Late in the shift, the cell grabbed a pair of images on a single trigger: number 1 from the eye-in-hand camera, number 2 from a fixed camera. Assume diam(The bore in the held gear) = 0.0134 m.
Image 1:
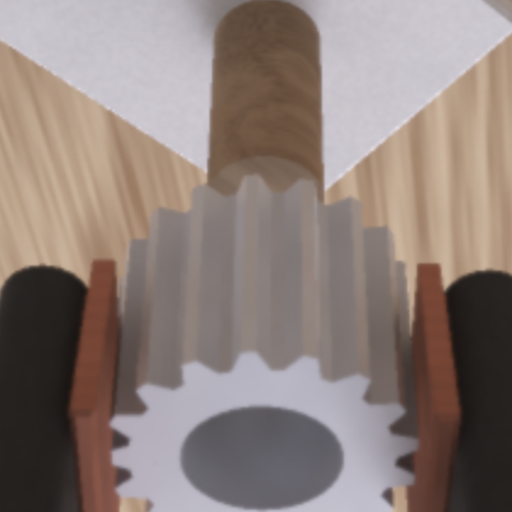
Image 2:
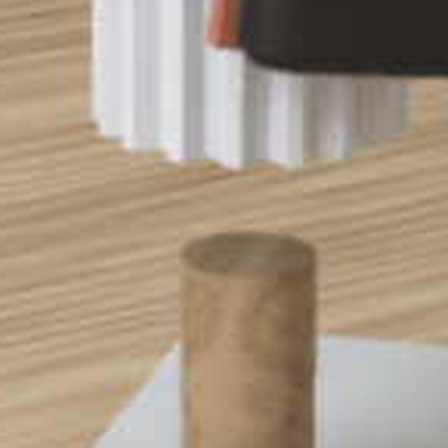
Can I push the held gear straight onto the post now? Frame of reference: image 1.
Yes. It's lined up and straight, so push it straight on.
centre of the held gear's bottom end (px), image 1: (263, 283)
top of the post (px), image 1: (265, 201)
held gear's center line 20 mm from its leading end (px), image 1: (262, 455)
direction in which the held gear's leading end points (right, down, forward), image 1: [0.01, -0.74, 0.68]
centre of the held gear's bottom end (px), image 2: (252, 119)
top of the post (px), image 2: (248, 253)
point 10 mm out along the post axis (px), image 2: (249, 135)
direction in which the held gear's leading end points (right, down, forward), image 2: [0.00, 0.93, 0.37]
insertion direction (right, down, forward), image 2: [0.00, 0.93, 0.37]
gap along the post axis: 11 mm
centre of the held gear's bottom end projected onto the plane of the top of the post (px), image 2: (252, 253)
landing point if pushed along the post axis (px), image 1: (264, 199)
